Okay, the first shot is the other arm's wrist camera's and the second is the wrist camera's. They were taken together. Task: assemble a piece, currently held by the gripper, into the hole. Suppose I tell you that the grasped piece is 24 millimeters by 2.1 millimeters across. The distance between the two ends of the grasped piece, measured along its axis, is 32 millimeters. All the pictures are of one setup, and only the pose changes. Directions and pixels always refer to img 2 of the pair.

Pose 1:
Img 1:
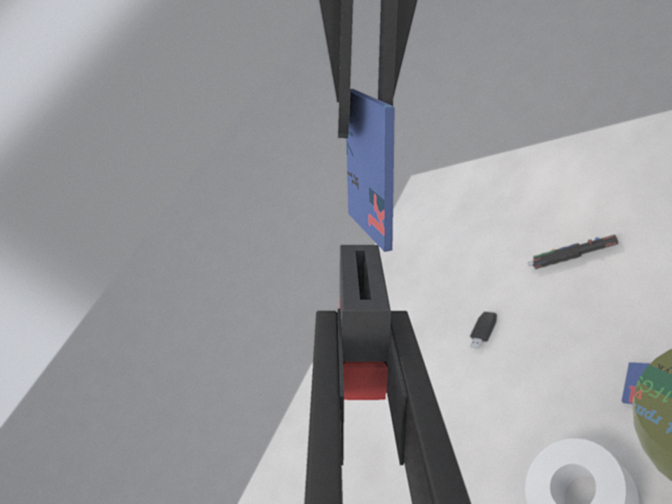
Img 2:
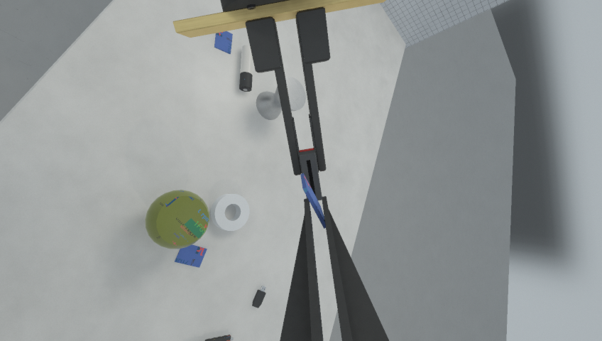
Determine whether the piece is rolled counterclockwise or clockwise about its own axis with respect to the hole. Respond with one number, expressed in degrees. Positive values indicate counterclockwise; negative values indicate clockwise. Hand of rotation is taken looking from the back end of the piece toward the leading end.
18
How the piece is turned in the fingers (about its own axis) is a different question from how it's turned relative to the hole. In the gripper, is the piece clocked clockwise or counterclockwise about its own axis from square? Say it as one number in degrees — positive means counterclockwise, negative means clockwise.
19
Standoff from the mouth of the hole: 0.86 cm

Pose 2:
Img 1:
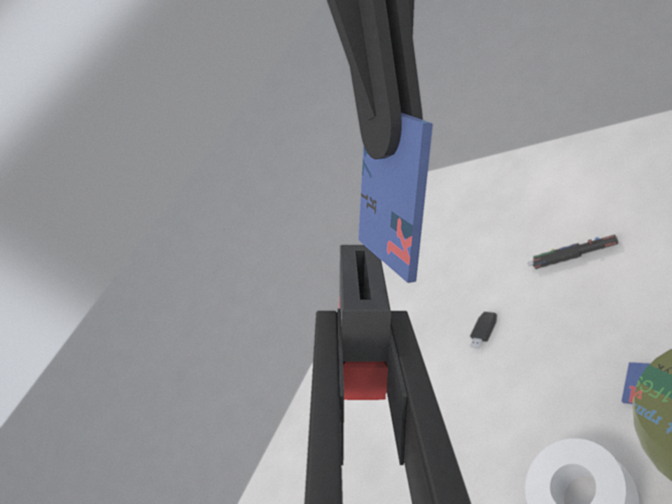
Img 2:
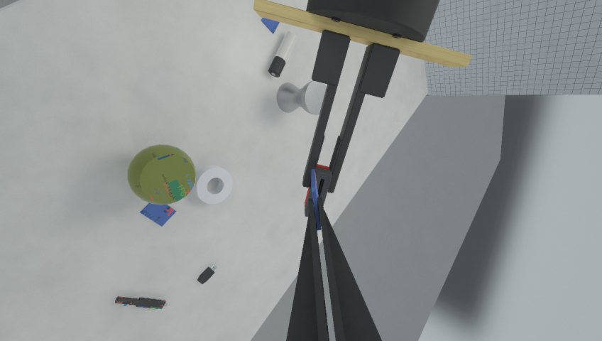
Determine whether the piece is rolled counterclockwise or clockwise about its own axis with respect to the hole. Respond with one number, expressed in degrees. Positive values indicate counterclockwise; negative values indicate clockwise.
22
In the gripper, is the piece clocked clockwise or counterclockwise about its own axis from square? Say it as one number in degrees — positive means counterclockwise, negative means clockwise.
0
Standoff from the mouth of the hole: 0.78 cm

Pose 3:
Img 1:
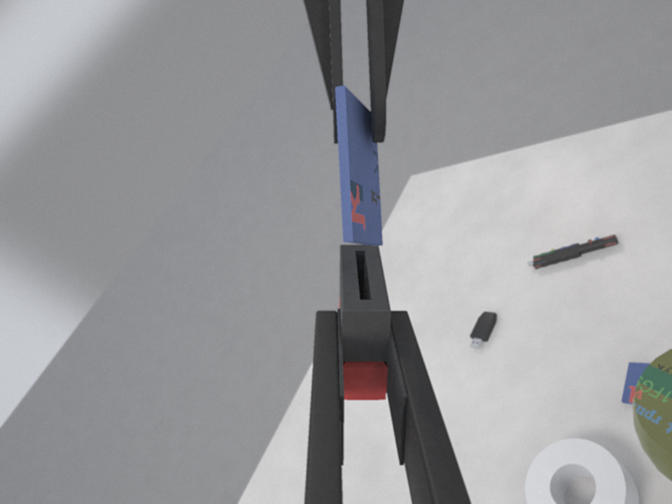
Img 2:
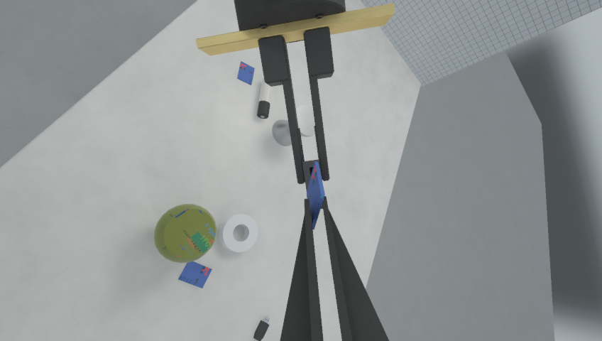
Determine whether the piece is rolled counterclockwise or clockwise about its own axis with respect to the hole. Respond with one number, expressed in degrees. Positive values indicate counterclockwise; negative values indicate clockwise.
-19
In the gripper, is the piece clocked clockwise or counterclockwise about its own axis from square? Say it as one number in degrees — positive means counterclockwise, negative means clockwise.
-19
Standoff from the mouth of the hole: 1.07 cm

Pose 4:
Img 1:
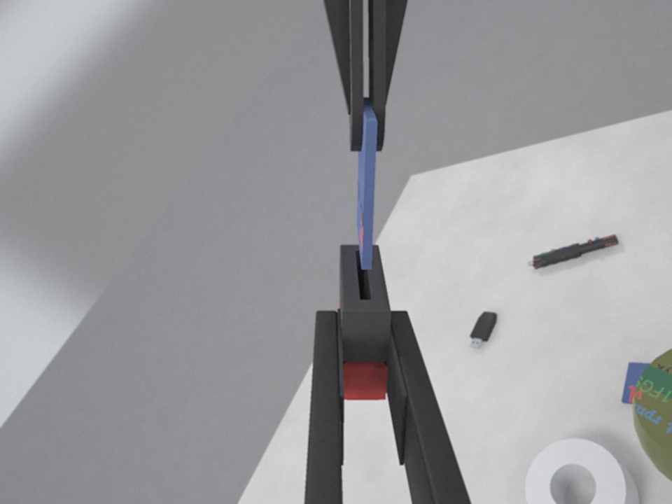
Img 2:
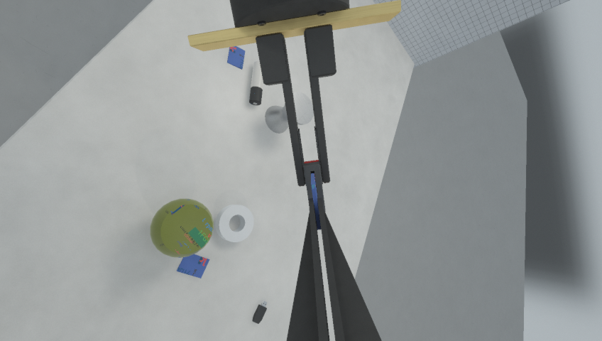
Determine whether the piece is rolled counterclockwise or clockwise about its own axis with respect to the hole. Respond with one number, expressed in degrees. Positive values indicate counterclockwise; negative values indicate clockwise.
0
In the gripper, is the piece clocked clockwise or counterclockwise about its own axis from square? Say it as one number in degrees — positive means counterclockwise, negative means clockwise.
0
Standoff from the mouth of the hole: 0.75 cm

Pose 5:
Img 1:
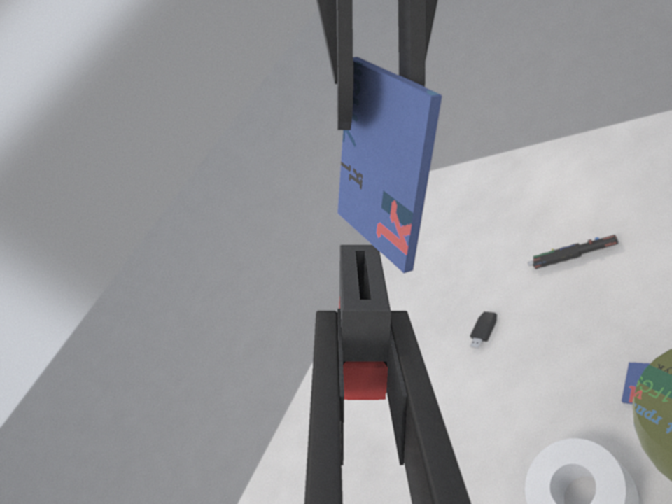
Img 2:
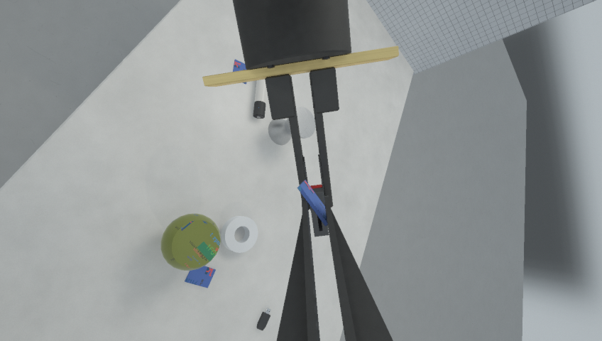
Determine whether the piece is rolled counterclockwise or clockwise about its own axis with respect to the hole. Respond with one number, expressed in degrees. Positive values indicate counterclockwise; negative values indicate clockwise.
29
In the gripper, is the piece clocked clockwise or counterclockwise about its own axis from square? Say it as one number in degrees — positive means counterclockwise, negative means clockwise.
29
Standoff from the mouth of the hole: 1.76 cm
